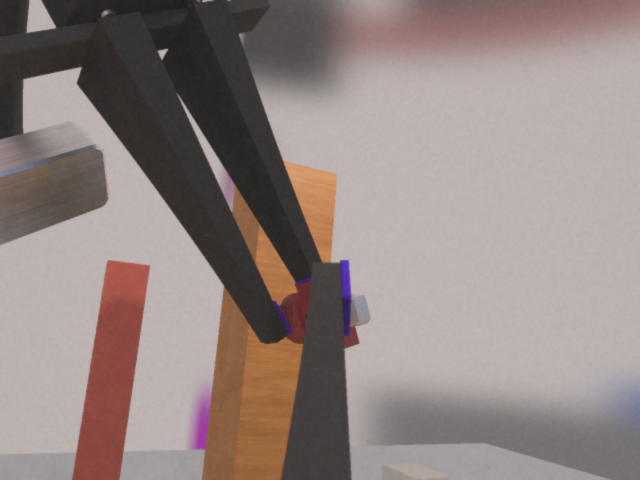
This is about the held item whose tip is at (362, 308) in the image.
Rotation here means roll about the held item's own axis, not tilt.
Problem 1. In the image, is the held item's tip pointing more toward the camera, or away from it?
toward
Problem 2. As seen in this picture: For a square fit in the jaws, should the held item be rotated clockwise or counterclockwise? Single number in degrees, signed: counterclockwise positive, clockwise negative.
16
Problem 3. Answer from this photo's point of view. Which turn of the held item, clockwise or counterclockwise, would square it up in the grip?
counterclockwise
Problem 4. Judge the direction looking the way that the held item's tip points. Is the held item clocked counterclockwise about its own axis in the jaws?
yes
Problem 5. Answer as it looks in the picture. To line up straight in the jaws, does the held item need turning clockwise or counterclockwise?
counterclockwise
